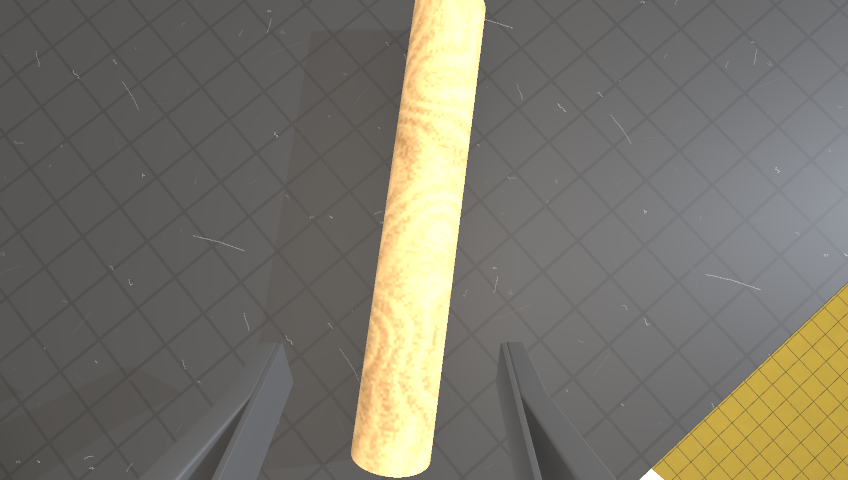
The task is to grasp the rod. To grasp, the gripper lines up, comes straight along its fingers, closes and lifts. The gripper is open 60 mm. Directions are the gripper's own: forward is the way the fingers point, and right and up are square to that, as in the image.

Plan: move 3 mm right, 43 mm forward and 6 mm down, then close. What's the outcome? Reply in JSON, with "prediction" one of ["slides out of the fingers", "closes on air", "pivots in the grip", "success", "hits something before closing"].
{"prediction": "slides out of the fingers"}

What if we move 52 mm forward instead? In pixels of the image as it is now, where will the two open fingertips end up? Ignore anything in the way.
(330, 263) and (475, 262)

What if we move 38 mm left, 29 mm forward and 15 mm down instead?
(223, 330) and (380, 329)
